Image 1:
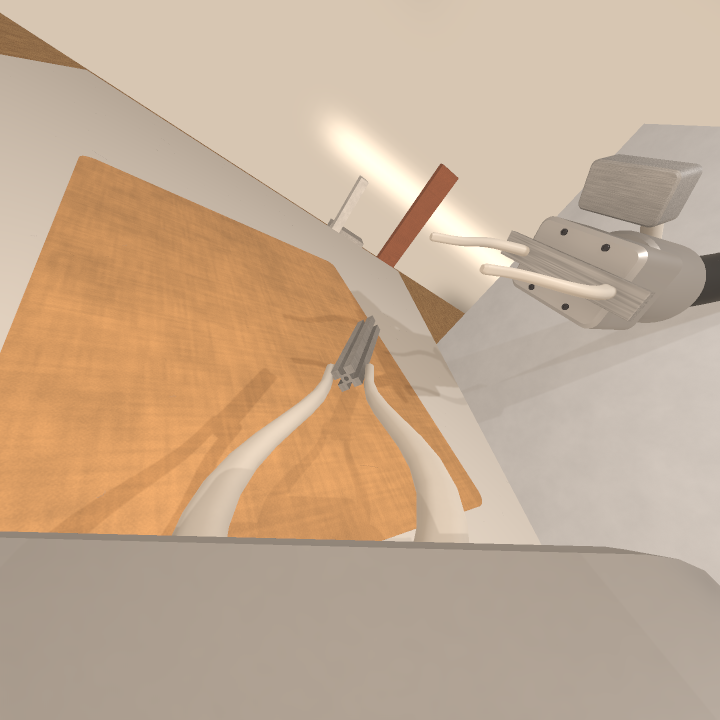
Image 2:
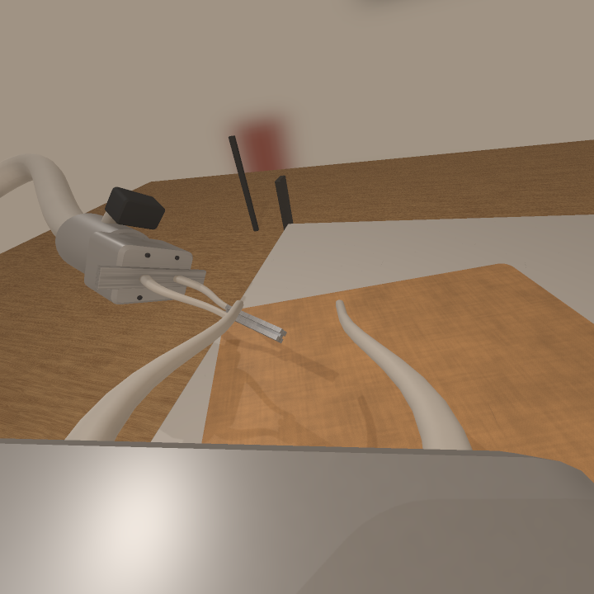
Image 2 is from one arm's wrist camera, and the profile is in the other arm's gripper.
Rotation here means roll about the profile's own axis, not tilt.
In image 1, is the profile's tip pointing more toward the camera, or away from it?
away
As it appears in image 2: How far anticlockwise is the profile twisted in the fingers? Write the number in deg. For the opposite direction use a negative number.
-27.4
